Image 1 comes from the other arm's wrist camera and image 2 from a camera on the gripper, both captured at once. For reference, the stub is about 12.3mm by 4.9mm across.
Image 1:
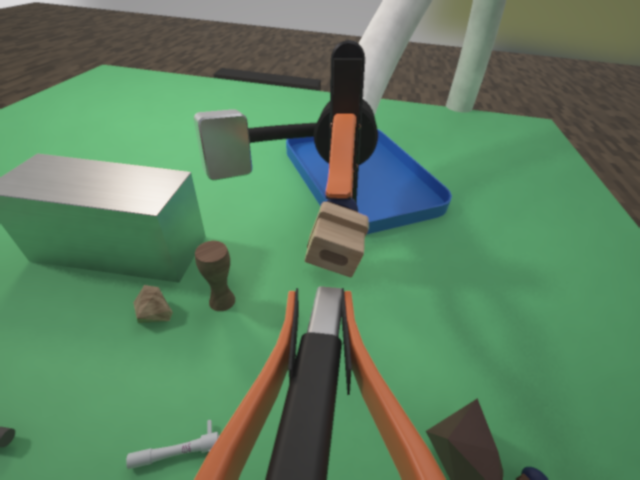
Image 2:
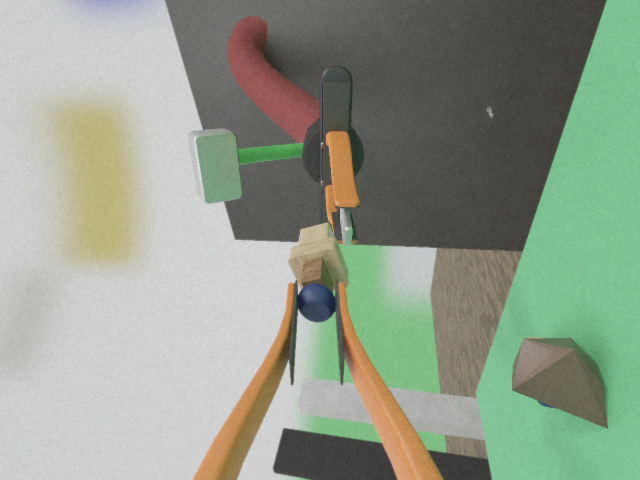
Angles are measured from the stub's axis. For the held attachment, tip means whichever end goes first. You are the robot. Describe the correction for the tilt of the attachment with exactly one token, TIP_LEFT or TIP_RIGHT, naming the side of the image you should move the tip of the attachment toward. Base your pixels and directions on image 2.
TIP_LEFT

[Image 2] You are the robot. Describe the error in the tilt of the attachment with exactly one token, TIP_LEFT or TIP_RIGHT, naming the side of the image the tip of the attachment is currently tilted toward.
TIP_RIGHT

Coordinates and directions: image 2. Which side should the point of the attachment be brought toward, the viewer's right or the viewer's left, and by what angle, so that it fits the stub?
The viewer's left, 3°

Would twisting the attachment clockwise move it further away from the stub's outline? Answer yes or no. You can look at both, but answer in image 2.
No

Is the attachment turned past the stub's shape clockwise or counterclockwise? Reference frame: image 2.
counterclockwise

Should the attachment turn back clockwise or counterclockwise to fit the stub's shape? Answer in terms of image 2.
clockwise

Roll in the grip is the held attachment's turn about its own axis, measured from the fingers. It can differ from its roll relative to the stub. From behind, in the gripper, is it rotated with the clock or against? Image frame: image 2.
against

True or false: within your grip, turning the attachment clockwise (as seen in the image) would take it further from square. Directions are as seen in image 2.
False

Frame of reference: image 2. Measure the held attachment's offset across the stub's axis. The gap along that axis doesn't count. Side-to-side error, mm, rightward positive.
-14.2 mm

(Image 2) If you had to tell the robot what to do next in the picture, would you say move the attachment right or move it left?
I'd say move it right.

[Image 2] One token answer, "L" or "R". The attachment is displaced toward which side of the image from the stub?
L
